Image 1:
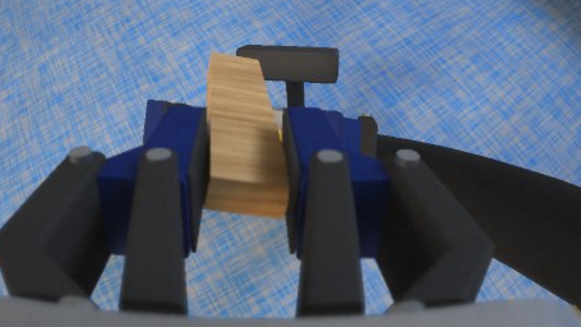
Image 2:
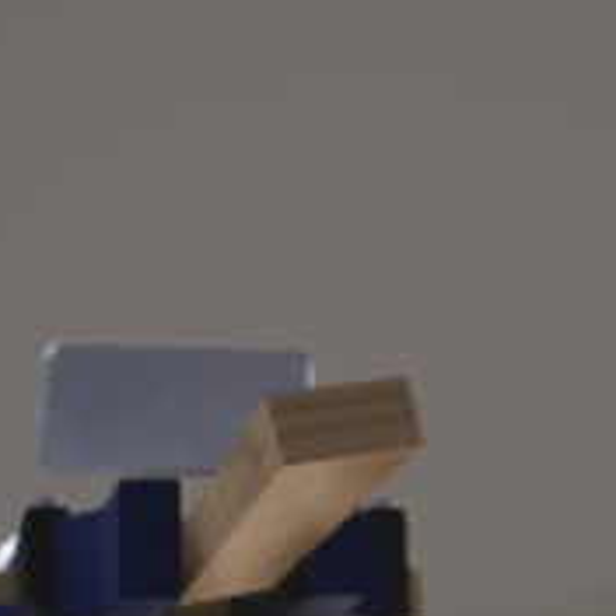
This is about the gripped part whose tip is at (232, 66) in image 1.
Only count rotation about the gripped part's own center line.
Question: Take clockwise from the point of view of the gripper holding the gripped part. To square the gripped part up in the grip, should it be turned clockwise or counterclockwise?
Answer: counterclockwise

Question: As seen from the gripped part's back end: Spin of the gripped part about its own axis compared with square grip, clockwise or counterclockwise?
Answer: clockwise

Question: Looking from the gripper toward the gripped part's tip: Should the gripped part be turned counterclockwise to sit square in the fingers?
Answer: yes

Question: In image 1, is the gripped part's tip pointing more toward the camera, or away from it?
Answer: away

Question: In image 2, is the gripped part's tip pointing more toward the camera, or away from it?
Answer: toward
